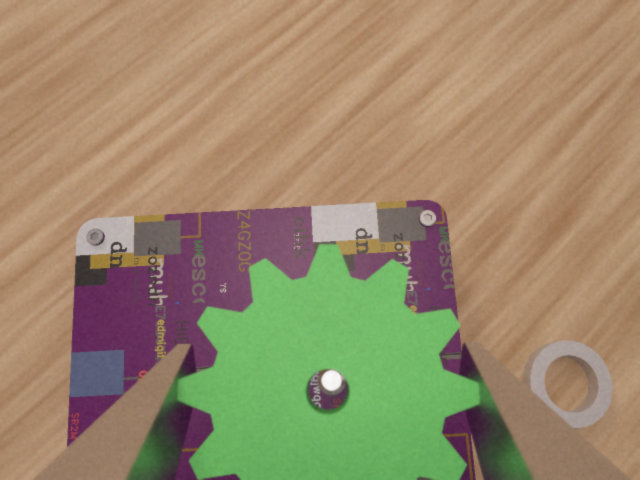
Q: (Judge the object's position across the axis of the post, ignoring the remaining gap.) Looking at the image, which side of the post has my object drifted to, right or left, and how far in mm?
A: Left, 1 mm
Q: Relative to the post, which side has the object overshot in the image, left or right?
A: Left
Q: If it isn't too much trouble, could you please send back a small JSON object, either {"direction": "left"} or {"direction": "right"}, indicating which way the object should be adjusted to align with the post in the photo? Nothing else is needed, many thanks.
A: {"direction": "right"}
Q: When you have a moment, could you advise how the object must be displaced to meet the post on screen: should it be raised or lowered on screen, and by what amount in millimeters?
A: Raised, 2 mm
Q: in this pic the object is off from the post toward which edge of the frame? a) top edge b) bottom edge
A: b
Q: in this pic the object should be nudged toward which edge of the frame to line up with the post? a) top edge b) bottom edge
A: a
